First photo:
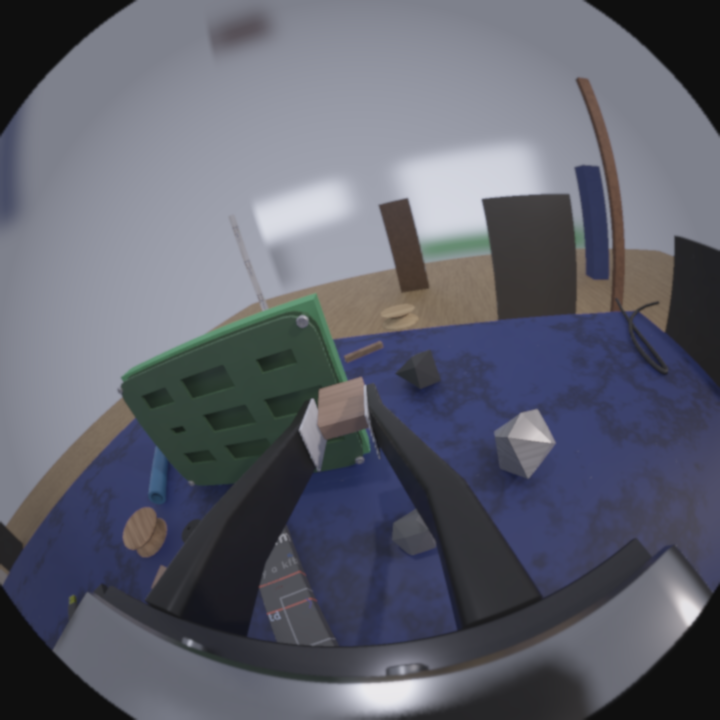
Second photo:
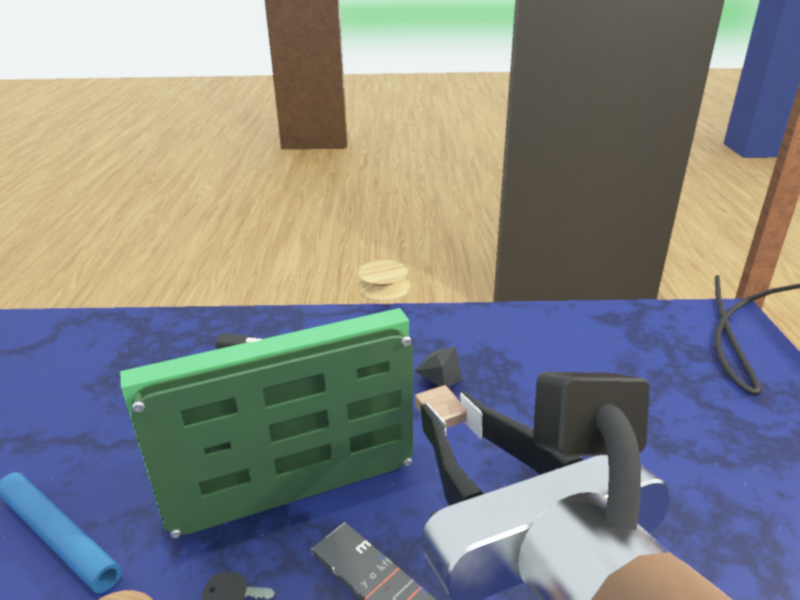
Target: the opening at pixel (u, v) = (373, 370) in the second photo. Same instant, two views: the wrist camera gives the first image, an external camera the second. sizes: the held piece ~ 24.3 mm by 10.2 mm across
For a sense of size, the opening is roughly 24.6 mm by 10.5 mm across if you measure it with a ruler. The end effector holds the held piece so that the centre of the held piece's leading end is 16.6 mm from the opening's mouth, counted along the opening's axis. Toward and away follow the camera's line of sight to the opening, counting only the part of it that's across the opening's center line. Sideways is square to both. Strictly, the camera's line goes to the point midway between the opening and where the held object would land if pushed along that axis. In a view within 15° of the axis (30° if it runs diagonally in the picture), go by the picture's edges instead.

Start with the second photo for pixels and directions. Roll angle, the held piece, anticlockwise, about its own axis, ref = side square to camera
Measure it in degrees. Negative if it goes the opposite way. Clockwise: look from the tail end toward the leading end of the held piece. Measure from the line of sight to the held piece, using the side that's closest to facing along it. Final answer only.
-30

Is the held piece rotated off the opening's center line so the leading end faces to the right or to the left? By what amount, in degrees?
left, 4 degrees

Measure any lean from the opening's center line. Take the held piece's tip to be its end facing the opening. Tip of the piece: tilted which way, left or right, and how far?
4° to the left

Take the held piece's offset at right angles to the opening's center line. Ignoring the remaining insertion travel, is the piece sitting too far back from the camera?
Yes.

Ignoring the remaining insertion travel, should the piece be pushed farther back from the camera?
No.

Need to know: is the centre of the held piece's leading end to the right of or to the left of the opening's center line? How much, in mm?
right, 23.9 mm

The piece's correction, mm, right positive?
-23.9 mm
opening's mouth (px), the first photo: [276, 361]
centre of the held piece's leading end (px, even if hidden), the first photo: [342, 389]
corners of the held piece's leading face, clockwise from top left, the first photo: [320, 389], [360, 377], [365, 390], [326, 401]
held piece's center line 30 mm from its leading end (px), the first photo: [345, 423]
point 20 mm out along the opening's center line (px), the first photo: [268, 378]
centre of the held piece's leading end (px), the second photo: [429, 394]
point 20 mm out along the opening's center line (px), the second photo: [383, 387]
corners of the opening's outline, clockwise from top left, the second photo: [356, 368], [389, 360], [390, 372], [357, 380]
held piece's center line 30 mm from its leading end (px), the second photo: [450, 419]
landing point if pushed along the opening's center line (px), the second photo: [420, 381]
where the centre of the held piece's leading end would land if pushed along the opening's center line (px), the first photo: [343, 374]
